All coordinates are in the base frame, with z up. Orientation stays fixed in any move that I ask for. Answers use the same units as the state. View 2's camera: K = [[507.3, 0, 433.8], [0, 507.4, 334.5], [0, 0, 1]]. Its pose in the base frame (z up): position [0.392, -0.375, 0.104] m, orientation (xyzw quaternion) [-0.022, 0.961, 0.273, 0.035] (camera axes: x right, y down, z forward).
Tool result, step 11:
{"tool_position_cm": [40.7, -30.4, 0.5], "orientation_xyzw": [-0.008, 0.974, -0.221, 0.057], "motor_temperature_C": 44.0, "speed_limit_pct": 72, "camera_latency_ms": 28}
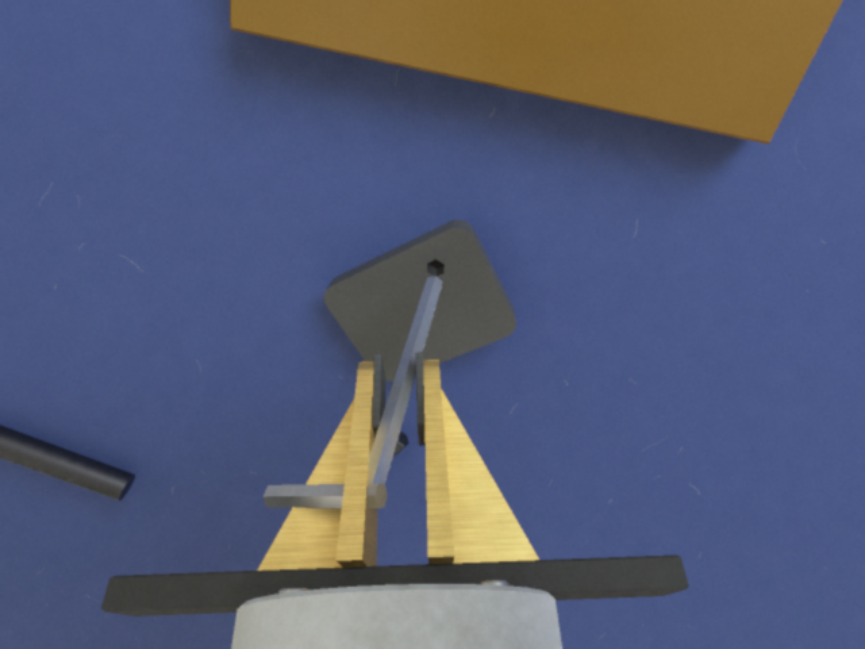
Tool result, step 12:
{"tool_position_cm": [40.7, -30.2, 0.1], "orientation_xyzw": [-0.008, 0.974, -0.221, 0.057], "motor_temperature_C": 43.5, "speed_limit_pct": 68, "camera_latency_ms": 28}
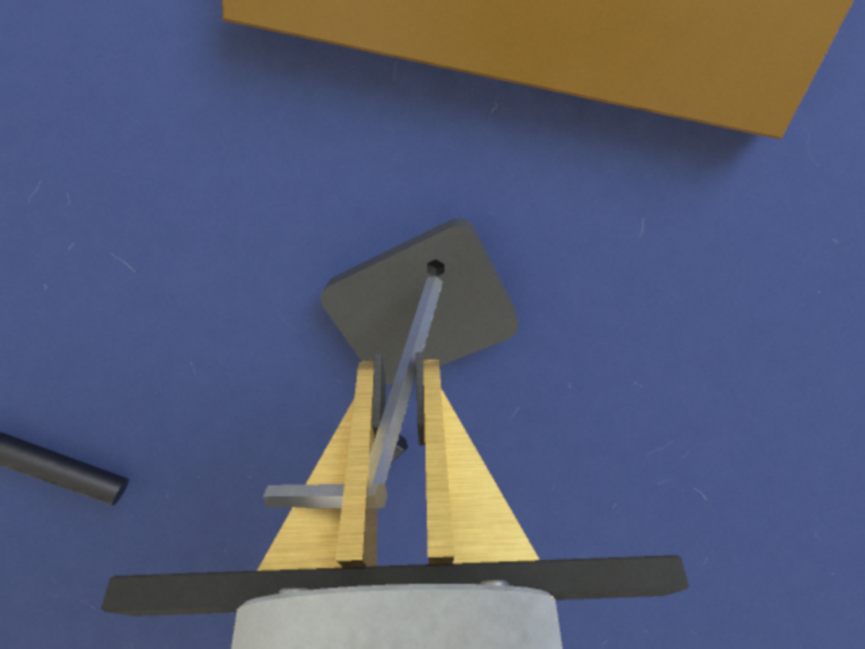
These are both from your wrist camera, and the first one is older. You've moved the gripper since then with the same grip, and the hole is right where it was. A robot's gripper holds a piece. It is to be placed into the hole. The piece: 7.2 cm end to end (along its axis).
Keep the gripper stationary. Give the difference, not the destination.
[0.0, 0.0, 0.0]
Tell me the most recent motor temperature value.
43.5 C
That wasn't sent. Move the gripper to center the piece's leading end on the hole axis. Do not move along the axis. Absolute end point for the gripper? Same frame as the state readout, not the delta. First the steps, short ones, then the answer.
Now at [40.7, -30.2, 0.1]
Move by [0.0, -0.2, 0.0]
x: 40.7 + 0.0 = 40.7
y: -30.2 - 0.2 = -30.4
z: 0.1 + 0.0 = 0.1
=> [40.7, -30.4, 0.1]
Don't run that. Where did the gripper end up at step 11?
[40.7, -30.4, 0.5]
